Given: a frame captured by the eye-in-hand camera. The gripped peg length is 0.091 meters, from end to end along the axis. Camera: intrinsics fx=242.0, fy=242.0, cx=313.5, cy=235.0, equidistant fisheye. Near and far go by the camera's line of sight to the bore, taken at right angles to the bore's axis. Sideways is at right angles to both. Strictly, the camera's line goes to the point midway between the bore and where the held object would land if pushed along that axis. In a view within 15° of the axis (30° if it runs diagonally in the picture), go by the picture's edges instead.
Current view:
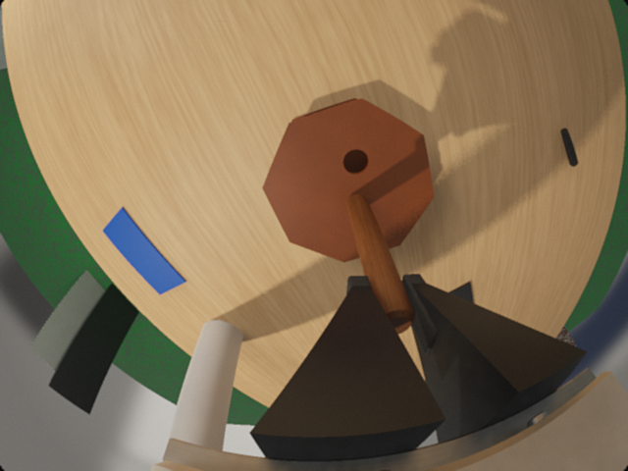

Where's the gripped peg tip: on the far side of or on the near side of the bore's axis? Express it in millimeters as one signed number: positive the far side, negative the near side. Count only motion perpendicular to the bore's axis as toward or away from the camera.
+23.9
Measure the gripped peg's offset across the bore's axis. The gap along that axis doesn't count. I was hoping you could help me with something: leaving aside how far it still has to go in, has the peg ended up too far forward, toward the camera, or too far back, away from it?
back
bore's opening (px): [356, 162]
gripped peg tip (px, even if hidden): [356, 202]
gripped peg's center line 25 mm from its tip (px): [363, 222]
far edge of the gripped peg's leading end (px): [359, 209]
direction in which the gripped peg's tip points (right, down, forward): [0.00, -0.54, 0.84]
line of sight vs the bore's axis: 17.9°
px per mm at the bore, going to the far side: 1.6
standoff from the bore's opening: 1.1 mm
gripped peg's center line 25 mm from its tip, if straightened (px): [364, 222]
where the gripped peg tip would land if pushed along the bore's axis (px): [356, 202]
